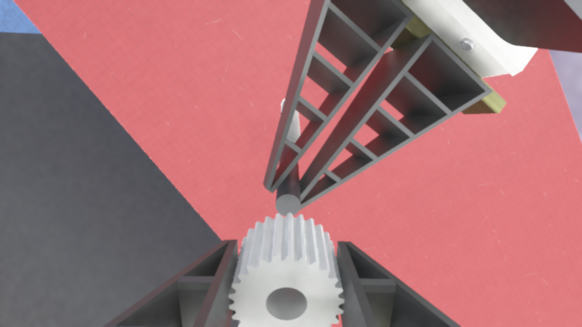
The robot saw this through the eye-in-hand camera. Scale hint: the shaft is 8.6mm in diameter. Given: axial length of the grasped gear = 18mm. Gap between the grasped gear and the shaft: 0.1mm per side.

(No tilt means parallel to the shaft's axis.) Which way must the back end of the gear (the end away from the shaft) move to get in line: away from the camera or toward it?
Away from the camera
